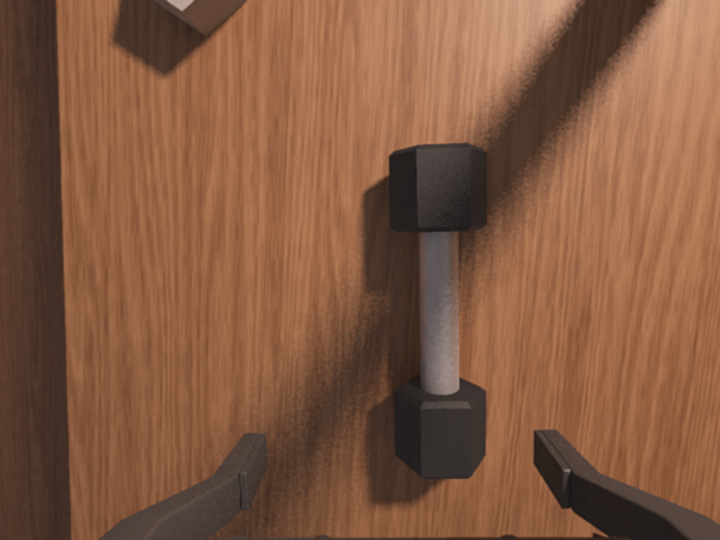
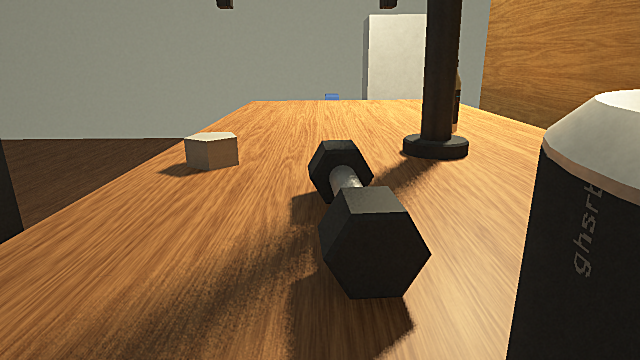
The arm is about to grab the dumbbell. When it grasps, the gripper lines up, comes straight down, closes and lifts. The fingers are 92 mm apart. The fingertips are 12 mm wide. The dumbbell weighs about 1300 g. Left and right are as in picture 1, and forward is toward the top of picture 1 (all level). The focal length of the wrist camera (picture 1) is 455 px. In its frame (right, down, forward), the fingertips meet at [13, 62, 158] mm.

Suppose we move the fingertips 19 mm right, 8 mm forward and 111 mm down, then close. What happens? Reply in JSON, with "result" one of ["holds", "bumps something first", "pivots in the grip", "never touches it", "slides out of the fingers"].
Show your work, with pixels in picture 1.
Open fingertips: [343, 341] and [501, 338]
Their height above the table: 46 mm
Way in: clear.
Between the pads: nothing. They close 9 mm short of it.
Answer: {"result": "never touches it"}
